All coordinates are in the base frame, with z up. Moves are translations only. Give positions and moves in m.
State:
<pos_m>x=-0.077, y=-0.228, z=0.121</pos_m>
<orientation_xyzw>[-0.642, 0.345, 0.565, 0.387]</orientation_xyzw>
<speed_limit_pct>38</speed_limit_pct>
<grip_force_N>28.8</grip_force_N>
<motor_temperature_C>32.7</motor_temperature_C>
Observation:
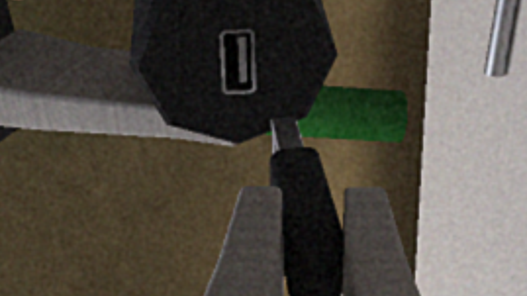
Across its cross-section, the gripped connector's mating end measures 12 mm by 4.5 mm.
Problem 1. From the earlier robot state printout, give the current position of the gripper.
x=-0.077, y=-0.228, z=0.121
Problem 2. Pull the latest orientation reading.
[-0.642, 0.345, 0.565, 0.387]
